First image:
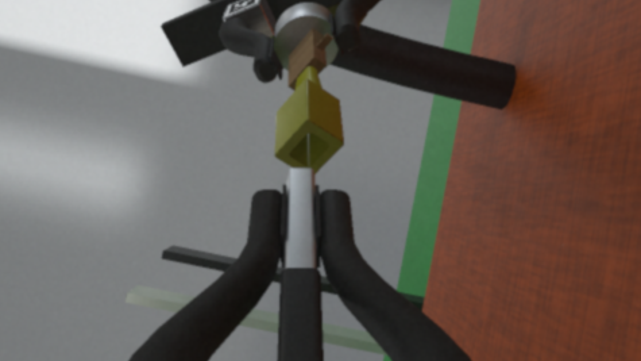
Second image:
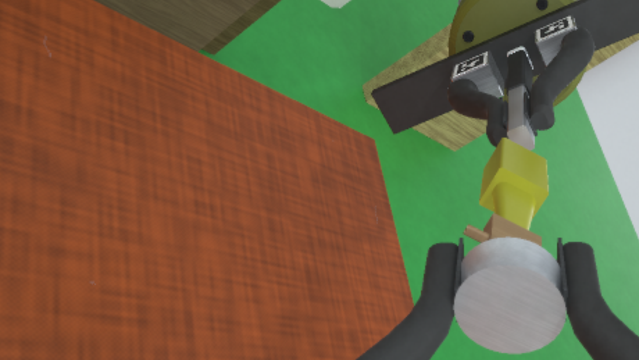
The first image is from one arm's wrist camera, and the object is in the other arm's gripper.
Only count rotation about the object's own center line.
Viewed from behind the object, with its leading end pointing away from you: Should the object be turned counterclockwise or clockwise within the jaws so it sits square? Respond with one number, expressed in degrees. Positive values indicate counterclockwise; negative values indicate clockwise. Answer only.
30
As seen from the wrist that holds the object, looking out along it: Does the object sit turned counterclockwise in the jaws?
no
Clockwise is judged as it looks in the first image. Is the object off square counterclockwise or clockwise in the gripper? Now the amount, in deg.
counterclockwise, 30 degrees
